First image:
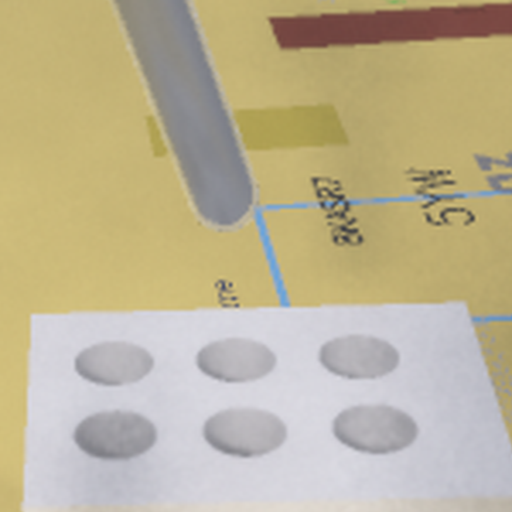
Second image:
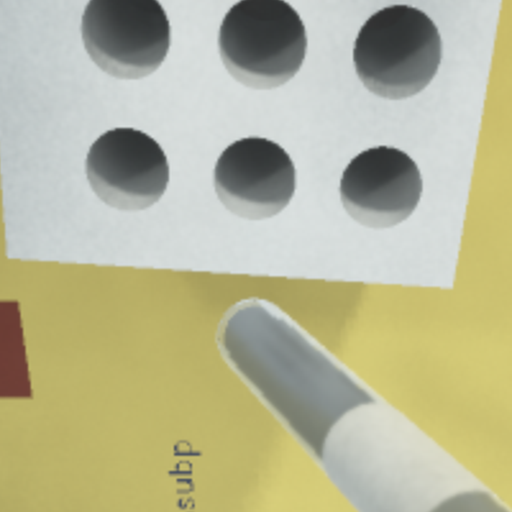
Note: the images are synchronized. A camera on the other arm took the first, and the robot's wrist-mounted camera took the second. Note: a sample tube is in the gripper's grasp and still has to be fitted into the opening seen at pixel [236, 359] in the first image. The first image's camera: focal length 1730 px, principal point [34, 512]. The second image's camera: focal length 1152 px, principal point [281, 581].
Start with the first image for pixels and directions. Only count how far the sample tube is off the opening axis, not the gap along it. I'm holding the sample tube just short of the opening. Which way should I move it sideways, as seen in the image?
Right.
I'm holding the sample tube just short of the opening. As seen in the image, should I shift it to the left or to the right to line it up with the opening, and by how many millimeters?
To the right, 0.7 mm
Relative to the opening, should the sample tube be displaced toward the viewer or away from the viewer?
Toward the viewer
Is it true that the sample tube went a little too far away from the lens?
Yes
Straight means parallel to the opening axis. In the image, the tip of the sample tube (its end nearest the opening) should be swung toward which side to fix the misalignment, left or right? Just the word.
left
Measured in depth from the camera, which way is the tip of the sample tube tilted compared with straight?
Away from the camera
